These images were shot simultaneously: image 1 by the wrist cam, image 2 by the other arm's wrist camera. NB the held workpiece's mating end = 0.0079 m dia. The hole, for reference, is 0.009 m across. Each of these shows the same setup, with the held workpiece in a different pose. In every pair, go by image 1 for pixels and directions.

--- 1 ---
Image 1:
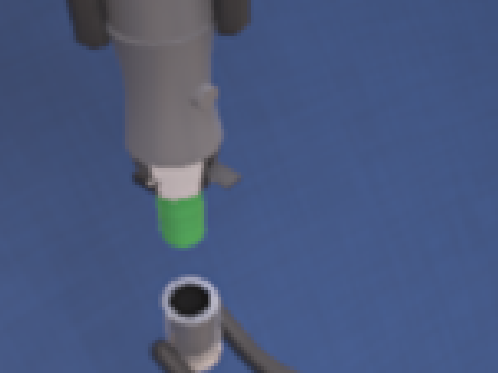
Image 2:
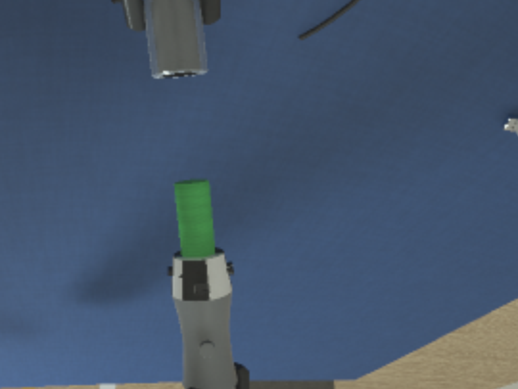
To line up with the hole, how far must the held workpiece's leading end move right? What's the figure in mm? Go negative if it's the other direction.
0.0
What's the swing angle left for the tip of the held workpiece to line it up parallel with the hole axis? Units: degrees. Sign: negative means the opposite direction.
0
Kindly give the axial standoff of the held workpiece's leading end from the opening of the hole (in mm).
24.8 mm

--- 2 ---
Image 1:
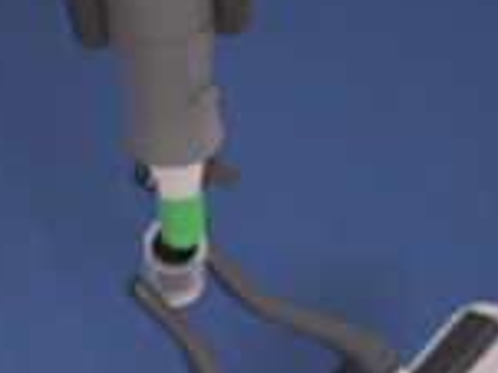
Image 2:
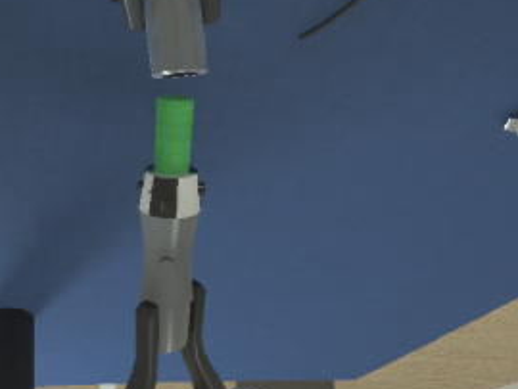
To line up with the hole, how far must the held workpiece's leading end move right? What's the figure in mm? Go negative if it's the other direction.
-1.5
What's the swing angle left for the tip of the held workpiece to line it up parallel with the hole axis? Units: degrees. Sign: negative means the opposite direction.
4
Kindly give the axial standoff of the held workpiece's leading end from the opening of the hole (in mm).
5.3 mm

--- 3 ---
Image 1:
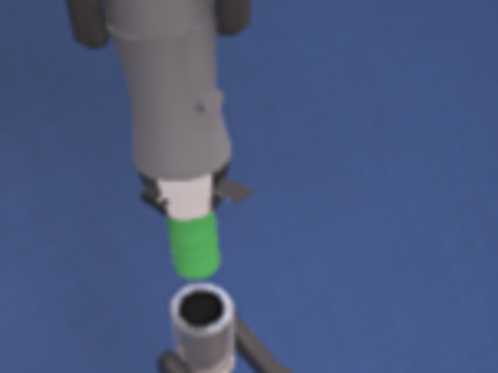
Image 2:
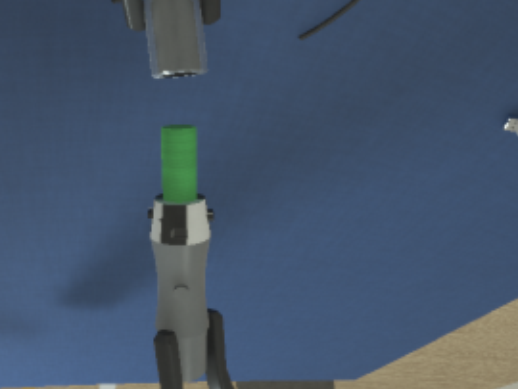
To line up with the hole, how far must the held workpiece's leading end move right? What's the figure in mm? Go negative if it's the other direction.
0.2
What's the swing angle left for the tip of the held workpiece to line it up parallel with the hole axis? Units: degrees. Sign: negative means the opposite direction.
2
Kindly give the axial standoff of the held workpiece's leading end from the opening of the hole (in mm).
11.9 mm

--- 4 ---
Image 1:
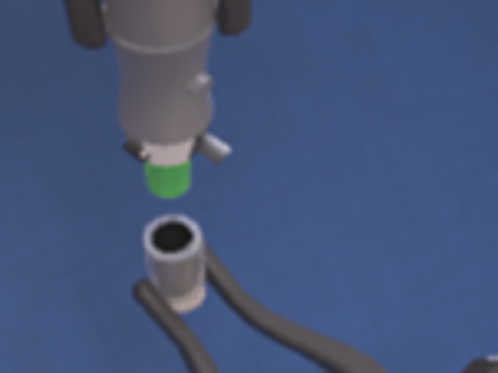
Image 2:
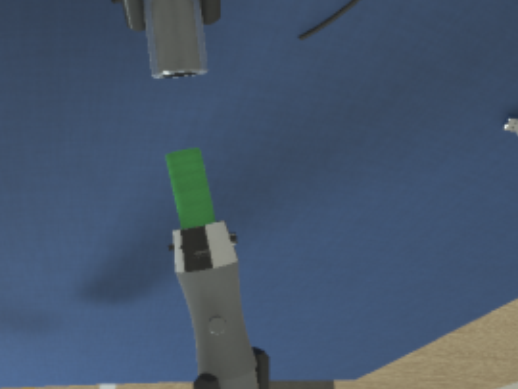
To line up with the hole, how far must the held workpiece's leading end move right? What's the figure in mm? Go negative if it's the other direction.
-0.7
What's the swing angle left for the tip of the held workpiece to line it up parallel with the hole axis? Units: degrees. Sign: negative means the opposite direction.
-2
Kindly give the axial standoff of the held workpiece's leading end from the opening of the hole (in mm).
17.7 mm
